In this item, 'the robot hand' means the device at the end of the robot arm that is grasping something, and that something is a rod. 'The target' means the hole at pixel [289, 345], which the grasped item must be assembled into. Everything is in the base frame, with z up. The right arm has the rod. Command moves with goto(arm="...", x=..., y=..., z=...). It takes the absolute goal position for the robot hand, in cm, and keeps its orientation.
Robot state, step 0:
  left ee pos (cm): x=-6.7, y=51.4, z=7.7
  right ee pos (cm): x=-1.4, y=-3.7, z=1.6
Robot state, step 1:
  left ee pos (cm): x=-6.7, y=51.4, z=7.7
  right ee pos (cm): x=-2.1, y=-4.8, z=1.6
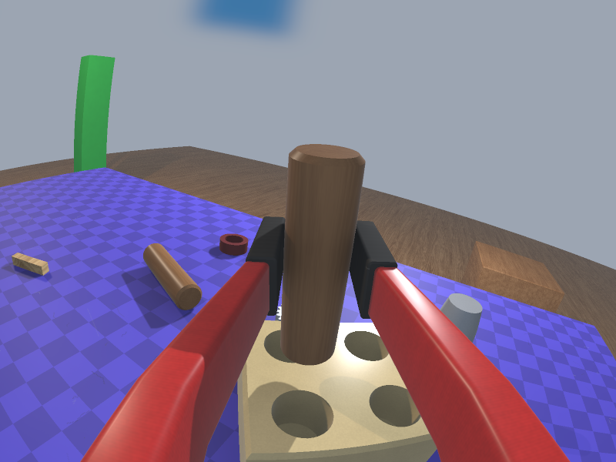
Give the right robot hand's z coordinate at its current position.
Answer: 1.6
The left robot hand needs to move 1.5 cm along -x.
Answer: goto(arm="left", x=-8.2, y=51.4, z=7.7)
